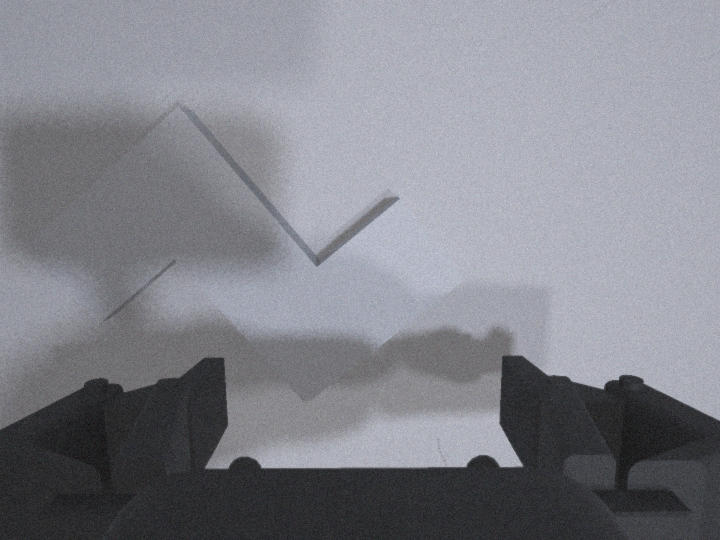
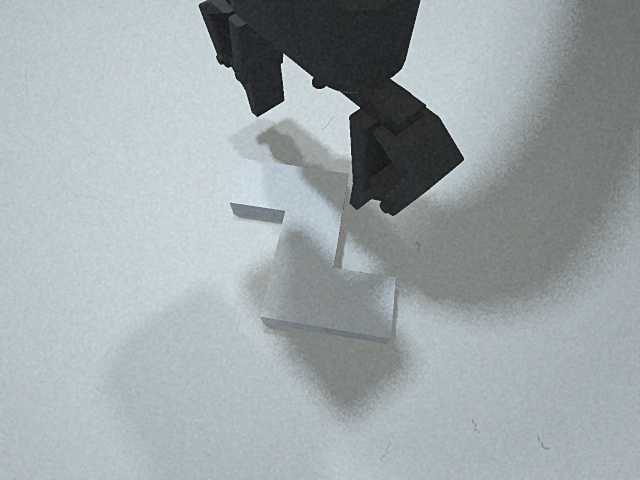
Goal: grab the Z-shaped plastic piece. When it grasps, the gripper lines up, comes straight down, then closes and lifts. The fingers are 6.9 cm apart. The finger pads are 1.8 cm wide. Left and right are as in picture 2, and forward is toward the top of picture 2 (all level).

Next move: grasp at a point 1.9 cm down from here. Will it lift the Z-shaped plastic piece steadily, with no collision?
No
